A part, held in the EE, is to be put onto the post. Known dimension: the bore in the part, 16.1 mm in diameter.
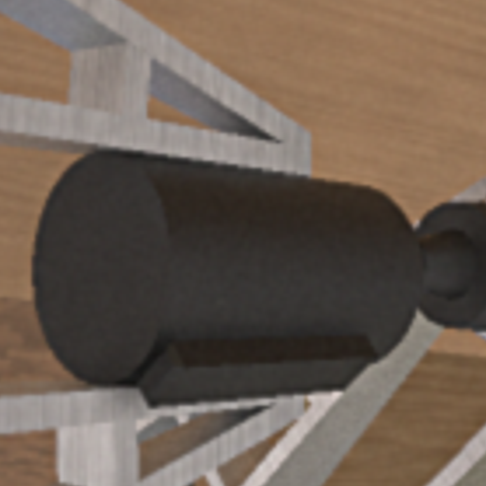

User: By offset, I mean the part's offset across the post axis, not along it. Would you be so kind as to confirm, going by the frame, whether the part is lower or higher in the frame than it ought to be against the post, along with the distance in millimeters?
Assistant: Lower, 2 mm
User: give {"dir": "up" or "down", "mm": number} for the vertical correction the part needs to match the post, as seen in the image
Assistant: {"dir": "up", "mm": 2}
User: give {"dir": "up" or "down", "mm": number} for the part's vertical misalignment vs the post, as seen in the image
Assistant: {"dir": "down", "mm": 2}
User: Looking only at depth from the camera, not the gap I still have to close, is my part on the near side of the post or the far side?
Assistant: It's on the near side.
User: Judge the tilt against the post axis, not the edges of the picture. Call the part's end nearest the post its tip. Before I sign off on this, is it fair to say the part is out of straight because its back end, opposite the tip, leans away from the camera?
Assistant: No
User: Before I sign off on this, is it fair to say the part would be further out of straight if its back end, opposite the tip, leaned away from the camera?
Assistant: No
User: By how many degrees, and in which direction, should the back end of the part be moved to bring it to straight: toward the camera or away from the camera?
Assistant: 8°, away from the camera
